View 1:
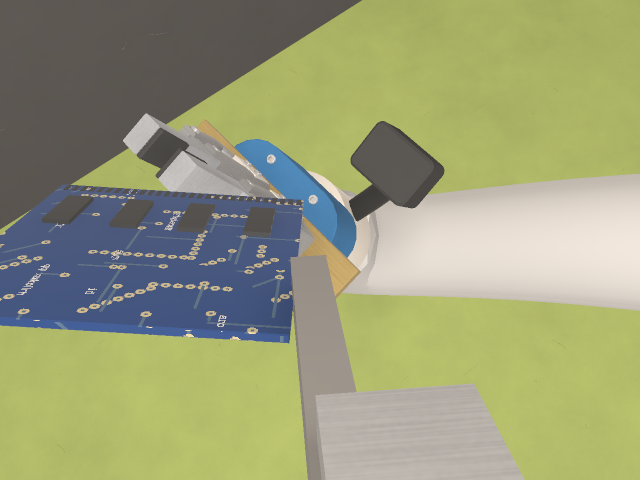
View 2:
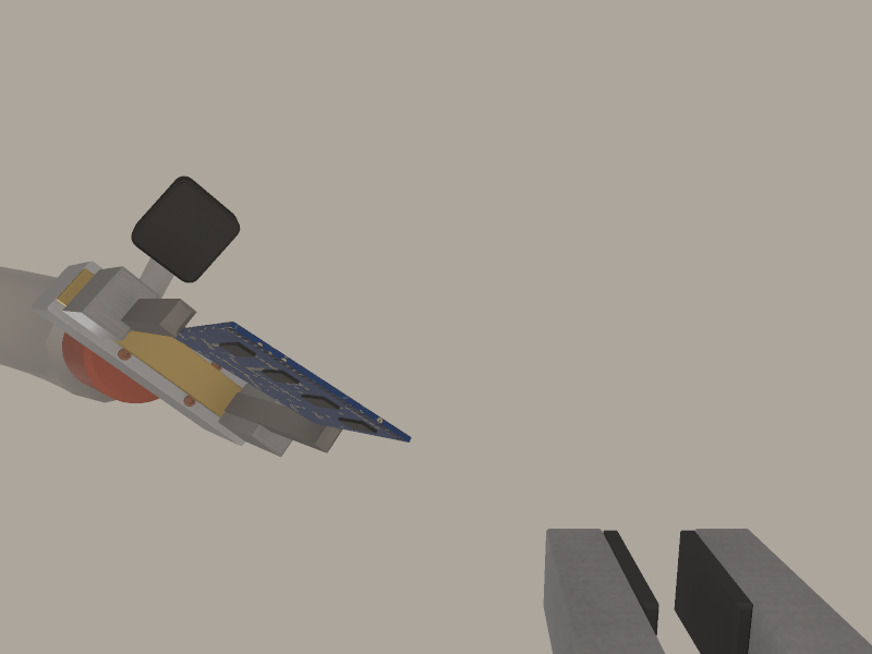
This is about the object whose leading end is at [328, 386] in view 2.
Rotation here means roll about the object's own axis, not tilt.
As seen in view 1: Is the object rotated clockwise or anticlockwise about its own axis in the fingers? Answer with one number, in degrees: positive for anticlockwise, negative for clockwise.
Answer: -5
